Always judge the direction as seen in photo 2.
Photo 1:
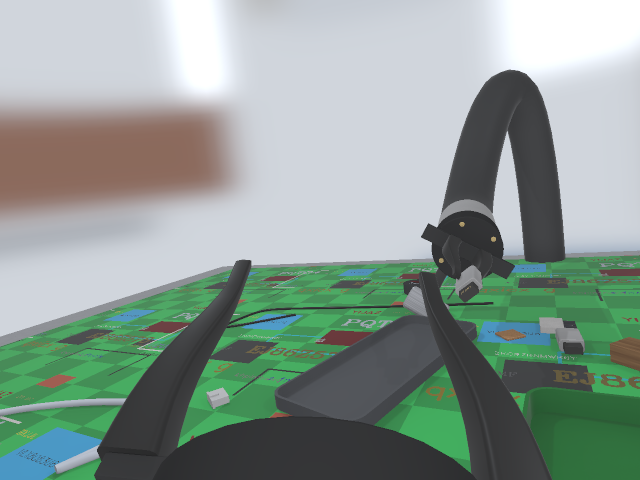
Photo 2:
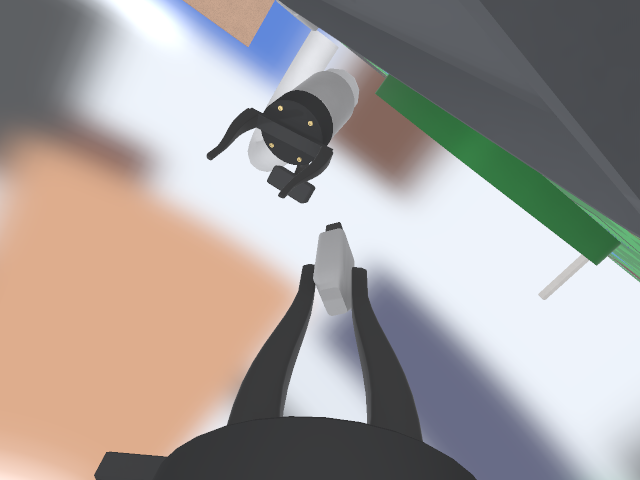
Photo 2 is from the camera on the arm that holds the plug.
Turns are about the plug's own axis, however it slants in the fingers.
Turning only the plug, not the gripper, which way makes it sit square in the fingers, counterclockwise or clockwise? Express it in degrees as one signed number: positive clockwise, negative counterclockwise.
20
